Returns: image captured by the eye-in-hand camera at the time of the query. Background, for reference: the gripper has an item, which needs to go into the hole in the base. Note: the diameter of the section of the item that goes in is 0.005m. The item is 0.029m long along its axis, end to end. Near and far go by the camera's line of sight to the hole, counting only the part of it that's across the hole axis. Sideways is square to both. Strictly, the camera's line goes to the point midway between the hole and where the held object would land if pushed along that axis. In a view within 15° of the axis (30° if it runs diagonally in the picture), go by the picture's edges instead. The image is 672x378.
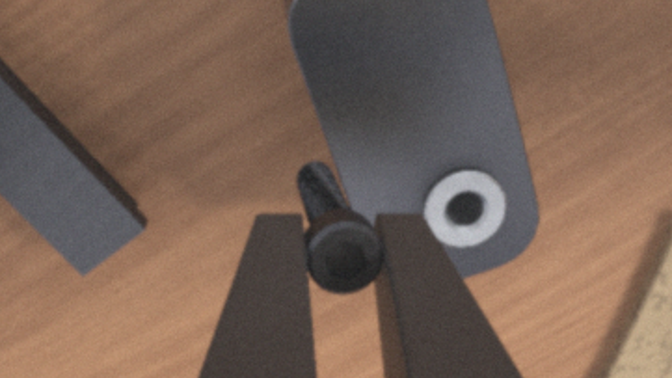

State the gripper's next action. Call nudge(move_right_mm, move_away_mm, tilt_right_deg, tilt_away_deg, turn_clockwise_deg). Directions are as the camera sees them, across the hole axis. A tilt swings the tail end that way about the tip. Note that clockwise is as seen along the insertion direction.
nudge(18.7, 21.1, -5, 8, 0)
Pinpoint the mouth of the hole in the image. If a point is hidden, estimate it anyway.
[466, 211]
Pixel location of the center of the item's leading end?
[314, 178]
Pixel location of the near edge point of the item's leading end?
[308, 161]
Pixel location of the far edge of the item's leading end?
[321, 195]
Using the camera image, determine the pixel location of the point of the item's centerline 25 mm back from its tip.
[340, 246]
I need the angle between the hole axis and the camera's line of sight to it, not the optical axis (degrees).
31°
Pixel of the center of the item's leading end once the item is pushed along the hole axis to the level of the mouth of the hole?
[307, 133]
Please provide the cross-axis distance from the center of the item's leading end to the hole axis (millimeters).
28.2 mm
